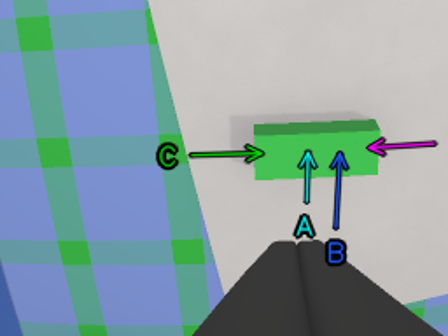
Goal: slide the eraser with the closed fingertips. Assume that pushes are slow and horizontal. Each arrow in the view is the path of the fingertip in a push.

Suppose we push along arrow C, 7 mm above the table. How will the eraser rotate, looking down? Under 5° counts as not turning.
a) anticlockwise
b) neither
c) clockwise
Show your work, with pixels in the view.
The push goes from (191, 155) to (261, 153).
In the view, it goes mostly right.
The center of mass is at (316, 149).
The push's line passes through the center of mass.
Pushing right, through the center of mass, slides it with almost no turn.
Answer: b
